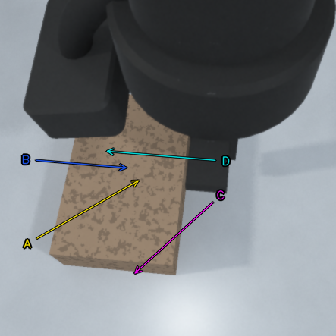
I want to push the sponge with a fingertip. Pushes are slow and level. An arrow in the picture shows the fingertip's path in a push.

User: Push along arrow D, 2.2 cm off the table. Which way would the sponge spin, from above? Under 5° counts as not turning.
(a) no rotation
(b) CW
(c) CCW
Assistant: c
